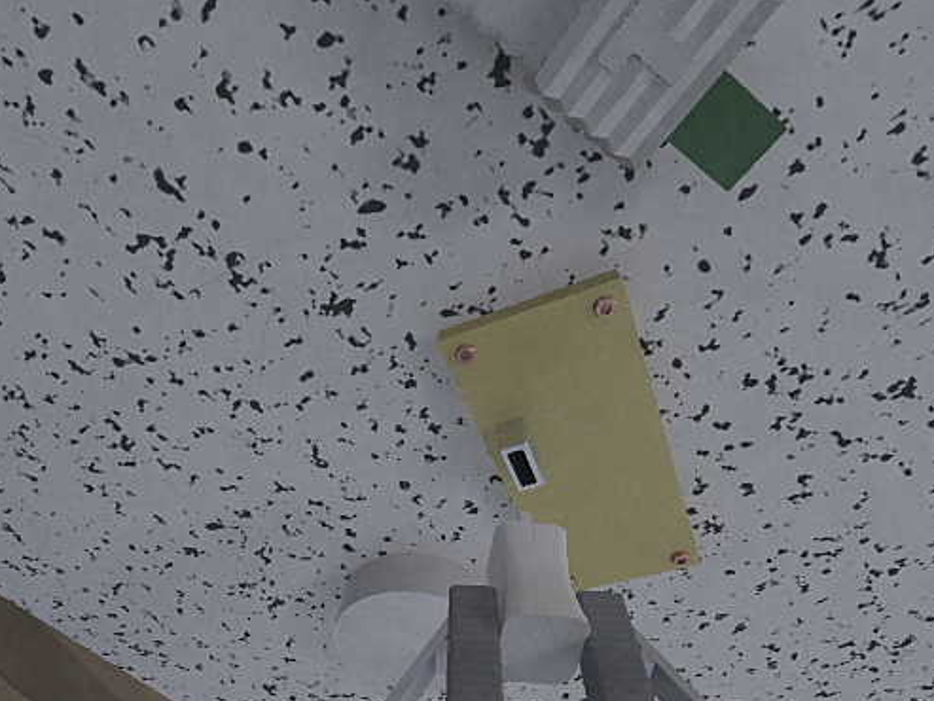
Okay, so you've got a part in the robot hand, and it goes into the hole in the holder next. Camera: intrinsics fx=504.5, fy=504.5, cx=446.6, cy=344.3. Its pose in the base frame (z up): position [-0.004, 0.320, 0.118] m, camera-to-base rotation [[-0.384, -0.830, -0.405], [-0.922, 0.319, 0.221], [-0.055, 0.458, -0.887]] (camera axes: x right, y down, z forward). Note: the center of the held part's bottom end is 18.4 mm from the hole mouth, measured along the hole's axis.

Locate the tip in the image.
(520, 526)
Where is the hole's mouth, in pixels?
(522, 468)
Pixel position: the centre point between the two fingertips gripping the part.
(533, 602)
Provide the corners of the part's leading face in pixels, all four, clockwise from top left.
(518, 510), (529, 511), (522, 542), (511, 541)
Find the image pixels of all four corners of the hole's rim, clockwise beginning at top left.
(508, 454), (522, 450), (535, 482), (522, 485)
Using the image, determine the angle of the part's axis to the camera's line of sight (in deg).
47°
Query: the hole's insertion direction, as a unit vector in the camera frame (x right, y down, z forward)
[0.05, -0.46, 0.89]
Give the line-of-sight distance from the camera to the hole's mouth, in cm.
13.4 cm
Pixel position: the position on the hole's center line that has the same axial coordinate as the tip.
(528, 524)
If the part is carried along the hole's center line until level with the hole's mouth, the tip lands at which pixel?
(515, 470)
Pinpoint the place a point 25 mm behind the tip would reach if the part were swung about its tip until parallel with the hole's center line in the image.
(530, 634)
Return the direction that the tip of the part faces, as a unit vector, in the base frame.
[0.01, 0.05, -1.00]
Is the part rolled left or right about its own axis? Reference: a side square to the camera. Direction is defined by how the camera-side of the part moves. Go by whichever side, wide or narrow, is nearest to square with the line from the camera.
right
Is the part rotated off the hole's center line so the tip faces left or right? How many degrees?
left, 3°
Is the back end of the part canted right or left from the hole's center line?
right
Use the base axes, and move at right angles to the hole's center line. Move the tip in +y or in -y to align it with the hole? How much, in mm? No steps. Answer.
-y, 1.9 mm
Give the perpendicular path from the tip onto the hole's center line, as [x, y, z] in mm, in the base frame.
[0.0, -1.9, 0.0]
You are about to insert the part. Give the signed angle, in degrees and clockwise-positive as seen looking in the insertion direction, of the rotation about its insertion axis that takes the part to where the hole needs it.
-29°
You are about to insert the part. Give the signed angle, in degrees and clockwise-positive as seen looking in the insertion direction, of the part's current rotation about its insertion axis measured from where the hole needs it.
+29°
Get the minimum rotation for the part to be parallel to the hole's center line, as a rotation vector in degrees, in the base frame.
[-3, 0, 0]
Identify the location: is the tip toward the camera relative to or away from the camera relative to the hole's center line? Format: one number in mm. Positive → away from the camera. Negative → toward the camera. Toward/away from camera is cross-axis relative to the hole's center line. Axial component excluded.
+0.4
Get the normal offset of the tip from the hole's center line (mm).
1.9 mm
